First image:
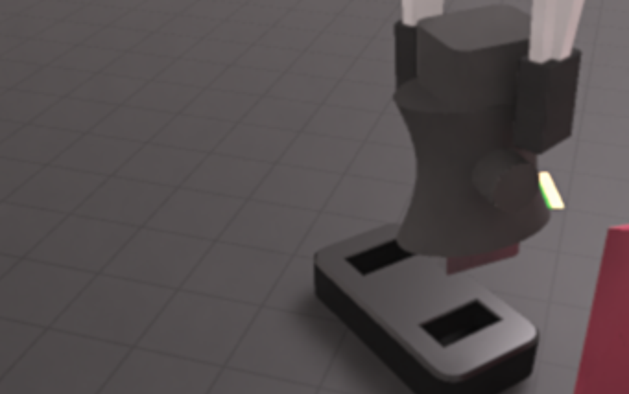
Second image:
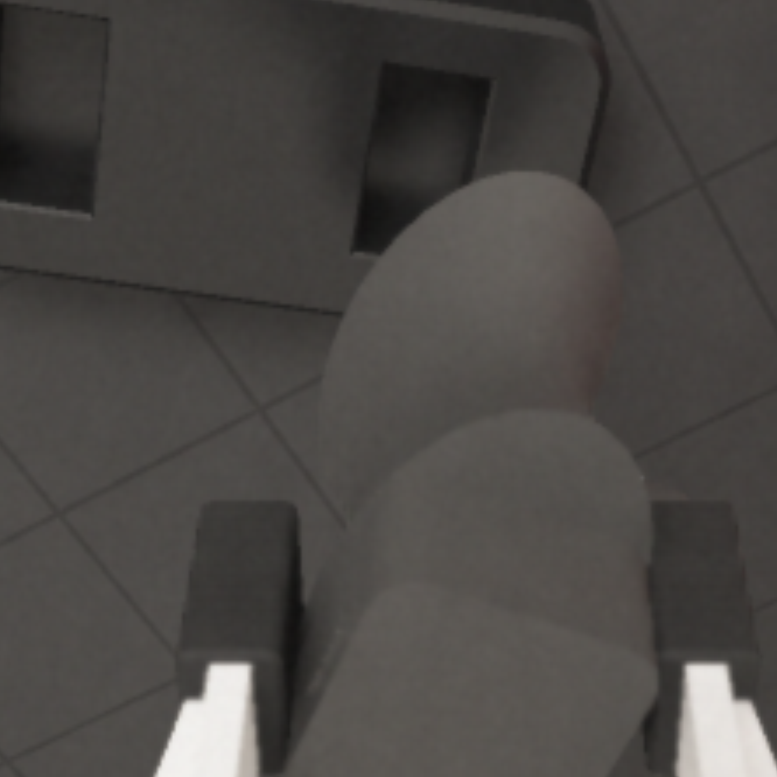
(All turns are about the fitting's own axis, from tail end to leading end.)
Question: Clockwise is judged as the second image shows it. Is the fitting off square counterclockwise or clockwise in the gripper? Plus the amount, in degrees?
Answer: Clockwise, 23°

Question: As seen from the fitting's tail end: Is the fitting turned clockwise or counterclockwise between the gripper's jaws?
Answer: Clockwise

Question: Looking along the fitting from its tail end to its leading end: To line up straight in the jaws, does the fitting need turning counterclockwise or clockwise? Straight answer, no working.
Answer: Counterclockwise
